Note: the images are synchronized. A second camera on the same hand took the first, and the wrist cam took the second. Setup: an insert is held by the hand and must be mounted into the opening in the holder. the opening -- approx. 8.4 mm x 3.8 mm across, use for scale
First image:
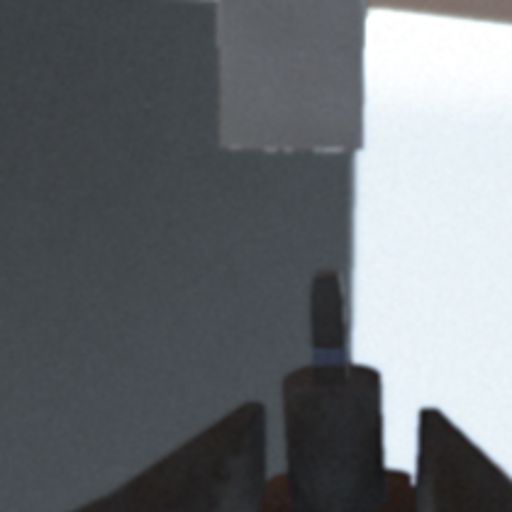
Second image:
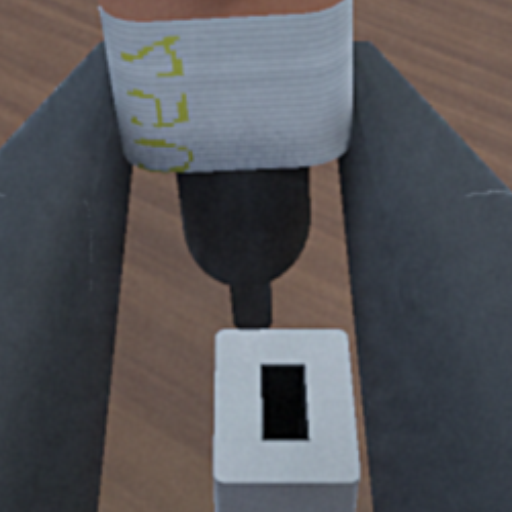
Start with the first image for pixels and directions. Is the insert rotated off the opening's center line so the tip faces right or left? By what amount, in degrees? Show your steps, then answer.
Tip at (327, 272)
20 mm back along its center line: (336, 461)
If it were straight, that would be at (324, 461)
The difference has a component of 12.0 px right
At about 9.46 px/mm, that's 12.0 / 9.46 = 1.3 mm
Its rear end leans asin(1.3 / 20) = 4° that way, so its tip points left
Answer: 4 degrees left
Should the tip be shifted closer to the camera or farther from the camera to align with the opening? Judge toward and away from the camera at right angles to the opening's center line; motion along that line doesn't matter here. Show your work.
The first image: tip at (327, 272), opening at (298, 149)
The second image: tip at (253, 304), opening at (284, 401)
Let g be the gap along the axis, d the offset away from the first image's camera, and s the offset to the right in the first image
s ≈ 3.0 mm
In the first image it looks 12.1 mm out along the axis: 1.0 g = 12.1
In the second image it looks 8.1 mm out along the axis: 0.61 g + 0.79 d = 8.1
Solving: g = 12.1 mm, d = 0.9 mm
Answer: closer
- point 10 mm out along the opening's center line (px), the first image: (297, 252)
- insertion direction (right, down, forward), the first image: [0.02, -0.98, -0.20]
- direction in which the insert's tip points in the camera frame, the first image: [-0.04, -0.98, -0.21]
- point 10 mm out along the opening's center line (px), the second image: (287, 330)
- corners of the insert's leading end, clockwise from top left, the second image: (239, 280), (267, 279), (268, 329), (239, 331)
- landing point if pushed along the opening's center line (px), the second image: (252, 391)
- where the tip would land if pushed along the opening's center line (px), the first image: (328, 150)
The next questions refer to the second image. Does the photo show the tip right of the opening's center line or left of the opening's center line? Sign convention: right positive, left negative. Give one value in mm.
-3.0
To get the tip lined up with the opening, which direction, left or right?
right
